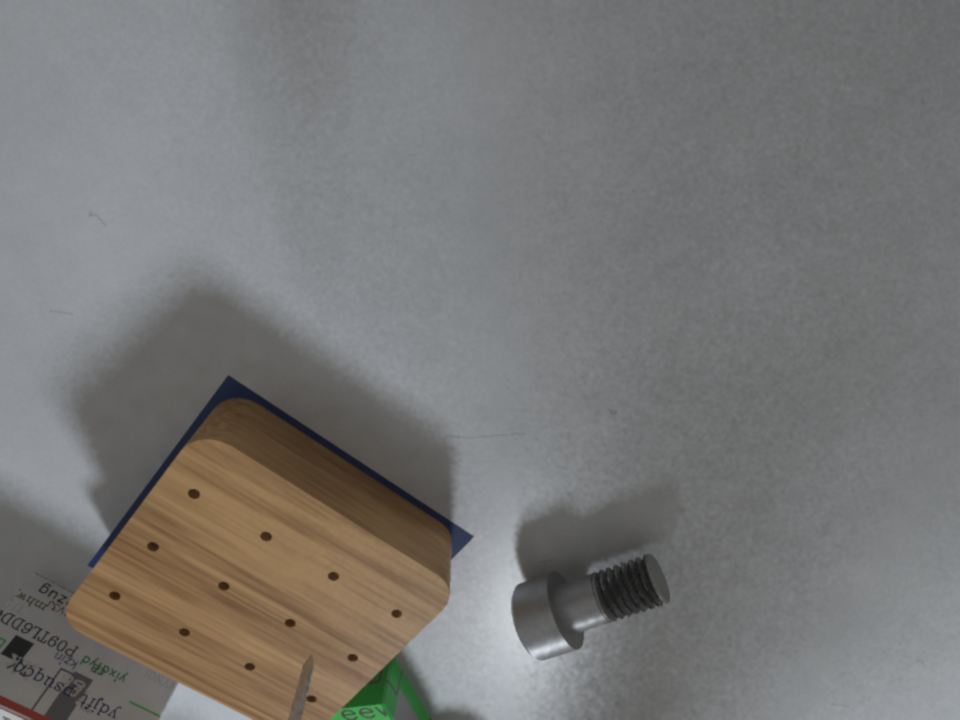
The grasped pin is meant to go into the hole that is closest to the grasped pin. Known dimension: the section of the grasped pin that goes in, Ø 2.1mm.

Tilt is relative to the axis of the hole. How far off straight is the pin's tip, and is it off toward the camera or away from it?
9°, away from the camera
